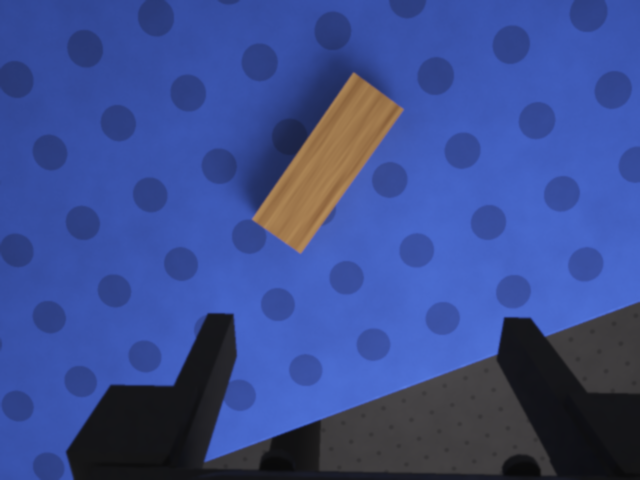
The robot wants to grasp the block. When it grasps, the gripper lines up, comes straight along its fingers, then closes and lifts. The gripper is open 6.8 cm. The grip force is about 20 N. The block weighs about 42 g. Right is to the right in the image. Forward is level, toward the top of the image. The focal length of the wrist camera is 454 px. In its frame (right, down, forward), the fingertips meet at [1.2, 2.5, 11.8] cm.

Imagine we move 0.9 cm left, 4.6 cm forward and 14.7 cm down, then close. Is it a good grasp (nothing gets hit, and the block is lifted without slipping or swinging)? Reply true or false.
false
